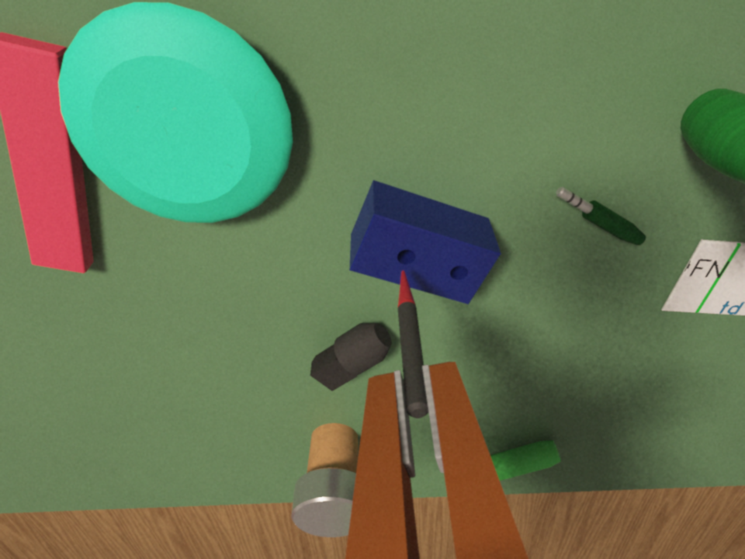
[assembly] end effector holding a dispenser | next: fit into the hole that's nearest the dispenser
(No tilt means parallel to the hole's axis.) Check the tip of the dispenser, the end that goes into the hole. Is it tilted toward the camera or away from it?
Away from it

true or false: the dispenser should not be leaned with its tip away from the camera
true

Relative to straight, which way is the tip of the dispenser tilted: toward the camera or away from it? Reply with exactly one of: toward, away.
away

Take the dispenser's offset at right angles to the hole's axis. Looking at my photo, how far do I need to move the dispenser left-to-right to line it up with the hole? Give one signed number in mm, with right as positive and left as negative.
+1.4 mm
